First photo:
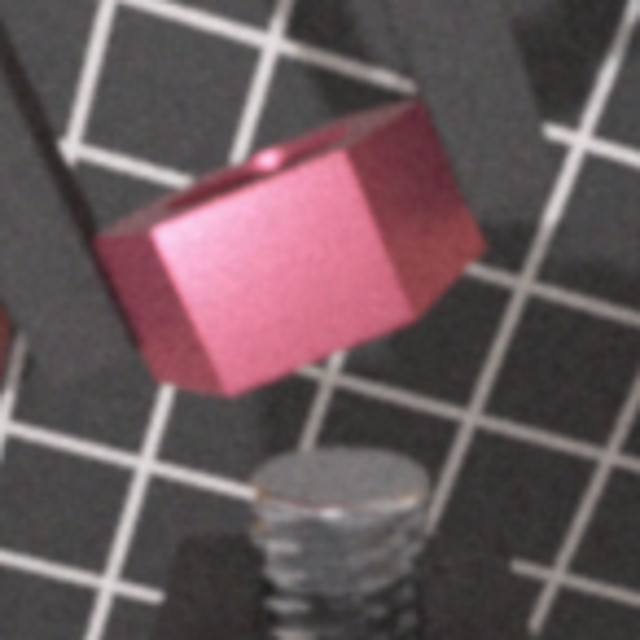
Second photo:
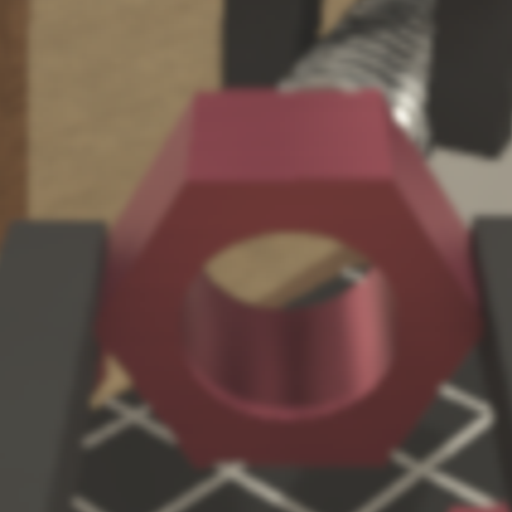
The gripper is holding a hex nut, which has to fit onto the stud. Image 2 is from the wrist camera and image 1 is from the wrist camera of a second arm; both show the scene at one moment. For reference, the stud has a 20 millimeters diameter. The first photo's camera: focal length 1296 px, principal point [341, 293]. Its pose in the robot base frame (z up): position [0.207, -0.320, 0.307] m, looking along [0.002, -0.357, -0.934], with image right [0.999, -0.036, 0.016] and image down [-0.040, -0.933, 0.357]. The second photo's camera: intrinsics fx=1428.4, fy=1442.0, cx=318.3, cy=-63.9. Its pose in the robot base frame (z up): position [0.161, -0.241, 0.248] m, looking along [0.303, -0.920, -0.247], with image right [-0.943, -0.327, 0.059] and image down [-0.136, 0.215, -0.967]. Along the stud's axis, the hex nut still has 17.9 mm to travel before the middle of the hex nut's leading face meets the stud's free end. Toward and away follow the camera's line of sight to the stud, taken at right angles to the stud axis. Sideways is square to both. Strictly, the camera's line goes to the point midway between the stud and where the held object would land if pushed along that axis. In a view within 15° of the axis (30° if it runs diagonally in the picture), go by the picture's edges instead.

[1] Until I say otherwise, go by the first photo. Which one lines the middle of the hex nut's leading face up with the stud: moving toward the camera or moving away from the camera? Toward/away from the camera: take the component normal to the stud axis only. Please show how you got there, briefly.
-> The first photo: leading end at [321, 318], stud at [340, 474]
The second photo: leading end at [289, 225], stud at [332, 155]
Let g be the gap along the axis, d the offset away from the first photo's camera, and s the offset to the right in the first photo
s ≈ -2.0 mm
In the first photo it looks 16.1 mm out along the axis: 0.94 g + 0.34 d = 16.1
In the second photo it looks 0.6 mm across the axis (right is positive): 0.5 d - 0.87 s = 0.6
Solving: g = 18.0 mm, d = -2.3 mm
Answer: Away
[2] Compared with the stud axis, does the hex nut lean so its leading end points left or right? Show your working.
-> Leading end at [321, 318]
10 mm back along its center line: [282, 231]
If it were straight, that would be at [320, 223]
The difference has a component of 37.9 px left
At about 9.76 px/mm, that's 37.9 / 9.76 = 3.9 mm
Its rear end leans asin(3.9 / 10) = 23° that way, so its leading end points right
Answer: Right
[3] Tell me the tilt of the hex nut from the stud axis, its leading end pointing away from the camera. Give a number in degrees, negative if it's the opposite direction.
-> 1
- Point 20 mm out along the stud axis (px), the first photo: [340, 294]
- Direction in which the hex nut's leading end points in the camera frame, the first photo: [0.39, 0.90, 0.21]
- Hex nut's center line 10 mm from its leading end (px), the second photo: [289, 283]
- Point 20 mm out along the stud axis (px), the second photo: [263, 251]
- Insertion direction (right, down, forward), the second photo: [0.37, -0.36, 0.86]
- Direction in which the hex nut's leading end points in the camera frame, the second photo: [-0.02, -0.38, 0.93]
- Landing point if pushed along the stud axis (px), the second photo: [349, 141]
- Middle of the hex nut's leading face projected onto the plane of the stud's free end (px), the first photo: [321, 481]
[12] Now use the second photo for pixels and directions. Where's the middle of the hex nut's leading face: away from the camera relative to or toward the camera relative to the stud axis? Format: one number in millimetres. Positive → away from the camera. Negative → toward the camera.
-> -3.0
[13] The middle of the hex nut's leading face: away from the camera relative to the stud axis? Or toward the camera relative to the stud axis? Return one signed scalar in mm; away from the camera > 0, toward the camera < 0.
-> -3.0
